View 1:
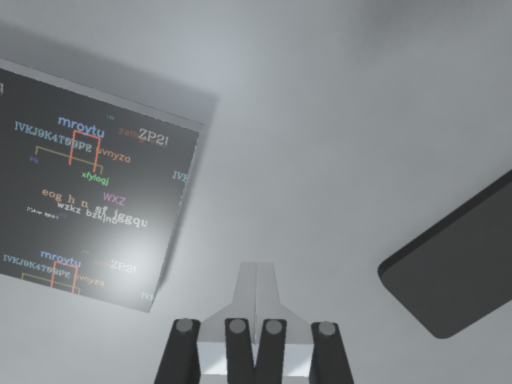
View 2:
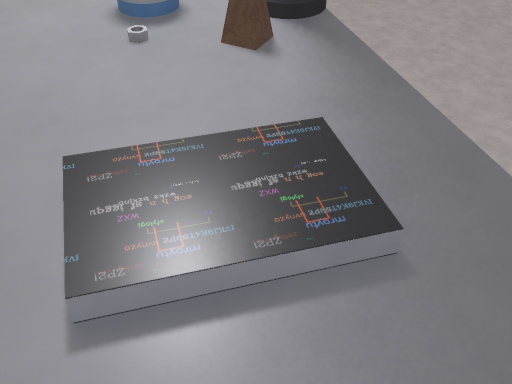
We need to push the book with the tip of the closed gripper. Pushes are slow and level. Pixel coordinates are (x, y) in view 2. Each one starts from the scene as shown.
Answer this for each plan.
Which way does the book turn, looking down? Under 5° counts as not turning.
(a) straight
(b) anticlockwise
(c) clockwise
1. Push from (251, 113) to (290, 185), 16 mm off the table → c
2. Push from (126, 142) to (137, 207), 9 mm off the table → b
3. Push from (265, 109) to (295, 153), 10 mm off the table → c
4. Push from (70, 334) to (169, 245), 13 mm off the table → c
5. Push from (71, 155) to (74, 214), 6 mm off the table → b
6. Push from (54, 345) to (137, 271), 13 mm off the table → c
